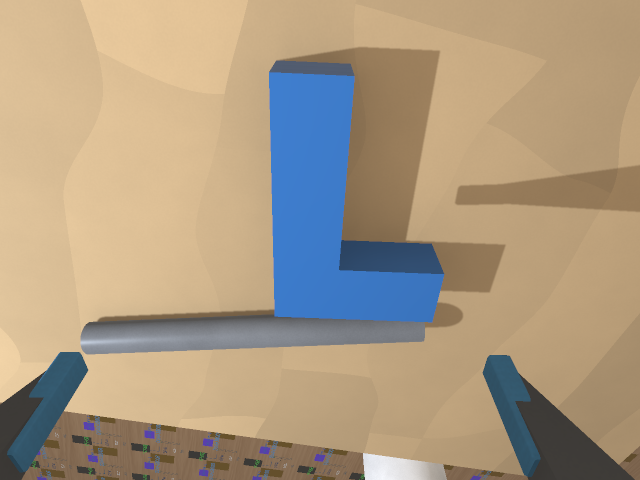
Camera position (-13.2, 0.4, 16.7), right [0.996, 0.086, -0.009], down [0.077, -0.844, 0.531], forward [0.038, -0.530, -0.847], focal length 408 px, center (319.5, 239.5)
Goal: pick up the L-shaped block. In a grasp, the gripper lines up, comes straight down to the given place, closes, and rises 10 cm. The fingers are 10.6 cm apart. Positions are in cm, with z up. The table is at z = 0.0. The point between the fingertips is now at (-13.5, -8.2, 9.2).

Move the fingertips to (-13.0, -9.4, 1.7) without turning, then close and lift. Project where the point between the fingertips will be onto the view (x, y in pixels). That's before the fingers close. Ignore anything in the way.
(308, 246)

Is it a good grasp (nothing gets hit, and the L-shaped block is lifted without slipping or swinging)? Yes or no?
Yes
